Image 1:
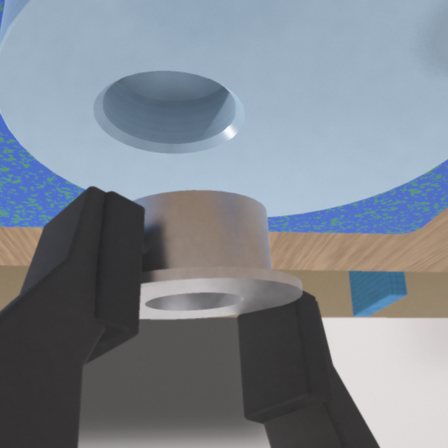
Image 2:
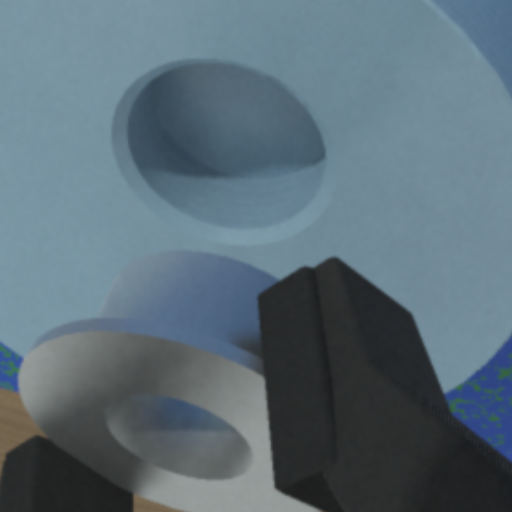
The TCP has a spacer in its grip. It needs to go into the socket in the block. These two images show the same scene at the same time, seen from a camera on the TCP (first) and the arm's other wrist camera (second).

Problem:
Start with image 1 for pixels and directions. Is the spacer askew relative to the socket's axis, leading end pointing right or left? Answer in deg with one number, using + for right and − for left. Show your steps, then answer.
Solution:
Leading end at (190, 218)
10 mm back along its center line: (192, 263)
If it were straight, that would be at (190, 262)
The difference has a component of 2.3 px right
At about 4.76 px/mm, that's 2.3 / 4.76 = 0.5 mm
Its rear end leans asin(0.5 / 10) = 3° that way, so its leading end points left
Answer: -3

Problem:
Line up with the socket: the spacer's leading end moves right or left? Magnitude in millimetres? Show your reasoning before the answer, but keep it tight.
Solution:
Leading end at (190, 218), socket at (170, 117)
Gap along the axis ≈ 29.8 mm
Pushed straight in, it lands at (191, 101)
Its miss has a component of 21.3 px right
Scale that way ≈ 4.14 px/mm
Offset = 21.3 / 4.14 = 5.1 mm
Answer: 5.1 mm left

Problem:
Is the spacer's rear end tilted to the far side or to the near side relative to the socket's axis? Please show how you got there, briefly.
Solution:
If it were straight, the spacer would be seen about 68° from end-on
It's seen about 71° from end-on
Its rear end leans 71 - 68 = 3° to the far side, so its leading end points to the near side
Answer: far side

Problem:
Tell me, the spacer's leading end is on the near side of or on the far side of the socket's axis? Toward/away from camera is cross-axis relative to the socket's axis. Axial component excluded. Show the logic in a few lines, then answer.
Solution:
Image 1: leading end at (190, 218), socket at (170, 117)
Image 2: leading end at (218, 331), socket at (222, 161)
Let g be the gap along the axis, d the offset away from image 1's camera, and s the offset to the right in image 1
s ≈ 5.1 mm
In image 1 it looks 21.3 mm out along the axis: 0.85 g + 0.53 d - 0.01 s = 21.3
In image 2 it looks 8.0 mm across the axis (right is positive): -0.98 d + 0.18 s = 8.0
Solving: g = 29.6 mm, d = -7.2 mm
Answer: near side
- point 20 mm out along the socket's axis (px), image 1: (168, 190)
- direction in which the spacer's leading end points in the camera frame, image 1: [-0.06, -0.95, 0.31]
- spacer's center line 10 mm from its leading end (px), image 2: (197, 388)
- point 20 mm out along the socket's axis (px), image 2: (189, 247)
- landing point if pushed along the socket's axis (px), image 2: (261, 195)
